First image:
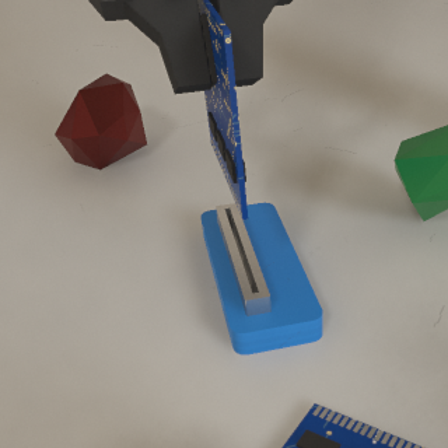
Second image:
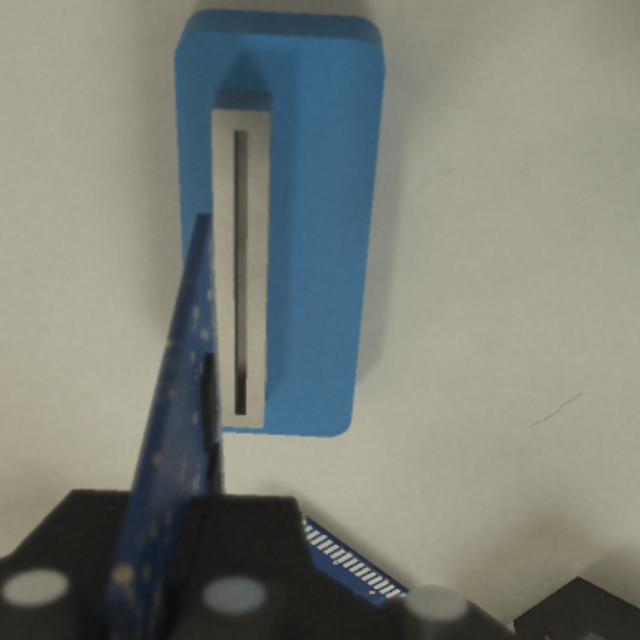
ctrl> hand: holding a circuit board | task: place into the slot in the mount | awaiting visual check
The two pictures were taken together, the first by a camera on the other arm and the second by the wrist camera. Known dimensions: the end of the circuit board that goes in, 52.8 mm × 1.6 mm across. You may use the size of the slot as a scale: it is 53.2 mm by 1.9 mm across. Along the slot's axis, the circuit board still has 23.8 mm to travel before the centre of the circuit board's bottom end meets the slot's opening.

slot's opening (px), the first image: [240, 246]
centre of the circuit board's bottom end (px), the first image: [227, 178]
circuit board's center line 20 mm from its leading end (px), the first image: [220, 114]
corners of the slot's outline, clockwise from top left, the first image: [224, 209], [230, 208], [258, 291], [252, 292]
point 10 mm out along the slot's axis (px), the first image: [237, 220]
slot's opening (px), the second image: [240, 288]
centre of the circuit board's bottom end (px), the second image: [214, 386]
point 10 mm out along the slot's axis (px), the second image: [234, 330]
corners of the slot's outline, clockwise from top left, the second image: [233, 132], [248, 133], [246, 413], [234, 413]
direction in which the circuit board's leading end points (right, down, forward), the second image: [0.03, -0.57, 0.82]
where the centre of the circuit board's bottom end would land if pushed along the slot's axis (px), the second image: [232, 276]
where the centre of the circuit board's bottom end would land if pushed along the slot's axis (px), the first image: [235, 243]

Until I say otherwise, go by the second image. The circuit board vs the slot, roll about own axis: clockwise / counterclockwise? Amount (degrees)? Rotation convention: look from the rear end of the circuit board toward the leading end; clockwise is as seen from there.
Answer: 1.3° counterclockwise

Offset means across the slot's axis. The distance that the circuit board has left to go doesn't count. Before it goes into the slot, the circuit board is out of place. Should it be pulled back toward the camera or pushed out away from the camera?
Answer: Pushed out

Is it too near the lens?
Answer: Yes

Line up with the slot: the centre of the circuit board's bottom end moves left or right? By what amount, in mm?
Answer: 1.5 mm right

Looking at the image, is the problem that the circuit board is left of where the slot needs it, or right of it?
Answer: It's left of it.
